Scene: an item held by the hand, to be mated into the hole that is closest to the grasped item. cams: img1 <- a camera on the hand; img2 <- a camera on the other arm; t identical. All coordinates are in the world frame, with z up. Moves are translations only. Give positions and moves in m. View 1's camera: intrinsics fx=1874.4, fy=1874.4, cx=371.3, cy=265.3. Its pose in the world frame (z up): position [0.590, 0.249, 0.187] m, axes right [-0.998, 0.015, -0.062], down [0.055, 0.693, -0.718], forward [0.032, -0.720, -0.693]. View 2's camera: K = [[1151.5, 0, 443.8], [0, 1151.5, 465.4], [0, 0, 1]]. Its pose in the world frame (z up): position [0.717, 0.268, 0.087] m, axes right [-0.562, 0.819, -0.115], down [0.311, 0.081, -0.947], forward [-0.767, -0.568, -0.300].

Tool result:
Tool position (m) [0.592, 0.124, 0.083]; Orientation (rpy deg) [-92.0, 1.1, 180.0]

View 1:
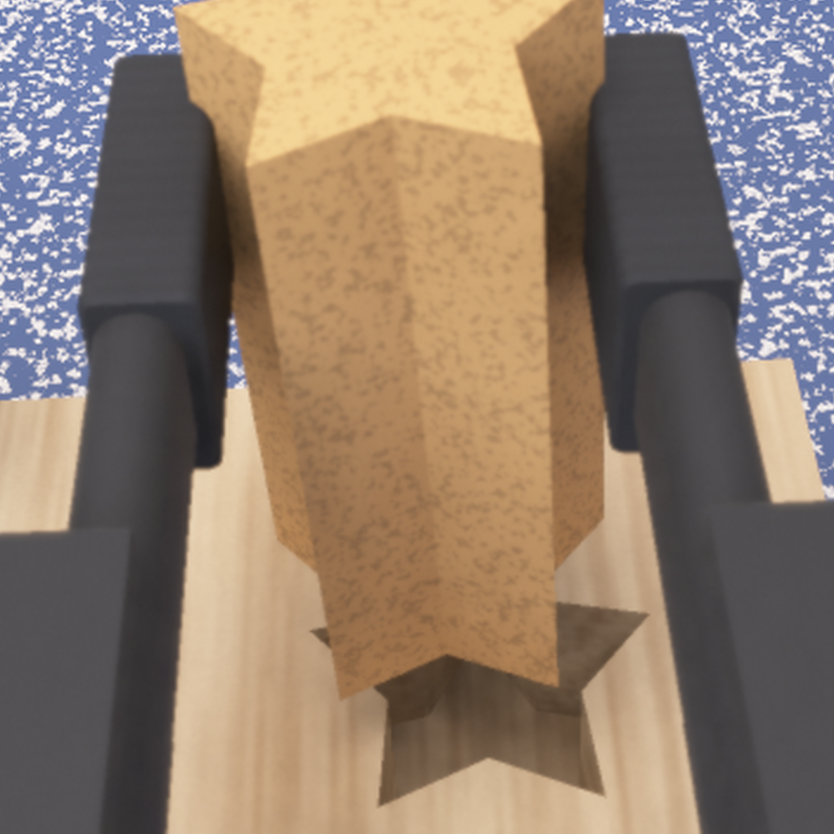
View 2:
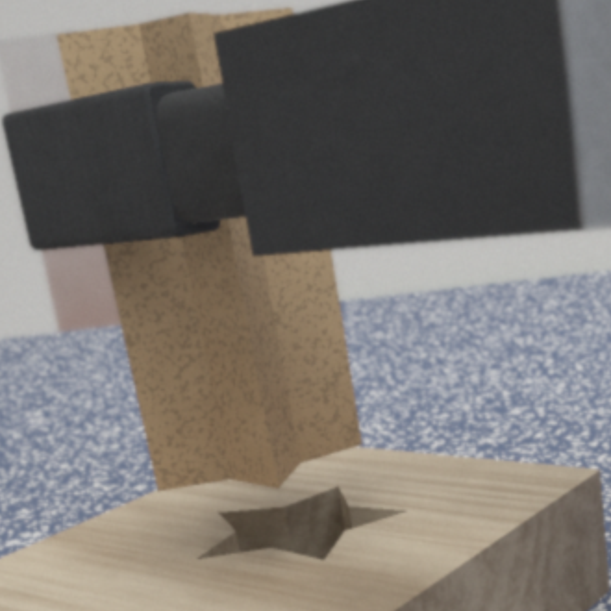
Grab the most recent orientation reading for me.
[-92.0, 1.1, 180.0]

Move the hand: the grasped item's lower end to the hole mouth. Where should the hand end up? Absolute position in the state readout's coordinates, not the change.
[0.588, 0.127, 0.071]

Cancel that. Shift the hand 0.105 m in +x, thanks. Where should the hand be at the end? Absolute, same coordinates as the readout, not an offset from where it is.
[0.697, 0.124, 0.083]
